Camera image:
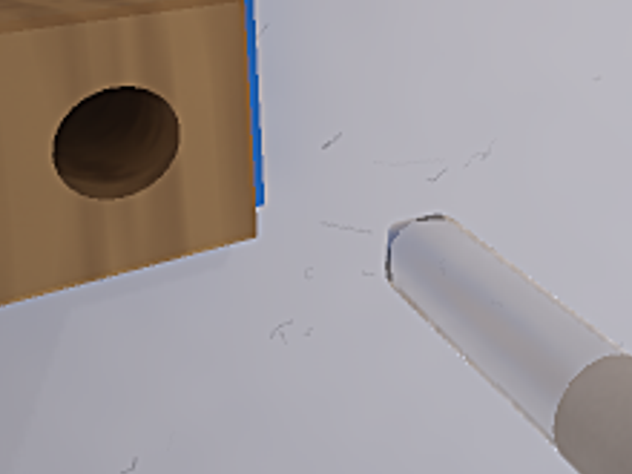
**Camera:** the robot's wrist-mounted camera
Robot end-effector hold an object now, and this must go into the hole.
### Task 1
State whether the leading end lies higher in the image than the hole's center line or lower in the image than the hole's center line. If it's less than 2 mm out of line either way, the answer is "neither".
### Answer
lower
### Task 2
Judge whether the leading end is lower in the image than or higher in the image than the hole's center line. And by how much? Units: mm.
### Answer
15 mm lower
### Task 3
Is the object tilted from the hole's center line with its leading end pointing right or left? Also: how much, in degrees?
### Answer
4.2 degrees right
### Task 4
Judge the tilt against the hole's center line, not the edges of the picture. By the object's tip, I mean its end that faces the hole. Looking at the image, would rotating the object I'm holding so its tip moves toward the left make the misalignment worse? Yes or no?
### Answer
No
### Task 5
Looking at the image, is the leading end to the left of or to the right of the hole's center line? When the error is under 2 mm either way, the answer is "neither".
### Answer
right
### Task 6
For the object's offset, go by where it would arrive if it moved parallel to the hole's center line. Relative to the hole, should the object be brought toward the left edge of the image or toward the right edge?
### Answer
It should be brought toward the left edge.
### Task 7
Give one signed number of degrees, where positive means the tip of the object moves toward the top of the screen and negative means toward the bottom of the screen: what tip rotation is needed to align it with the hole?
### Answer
2.9
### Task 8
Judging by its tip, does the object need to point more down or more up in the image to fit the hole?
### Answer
up
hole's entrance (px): [118, 143]
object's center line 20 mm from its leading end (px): [478, 300]
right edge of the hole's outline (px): [179, 128]
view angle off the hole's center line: 23.3 degrees
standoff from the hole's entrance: 7 mm
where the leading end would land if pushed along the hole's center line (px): [369, 208]
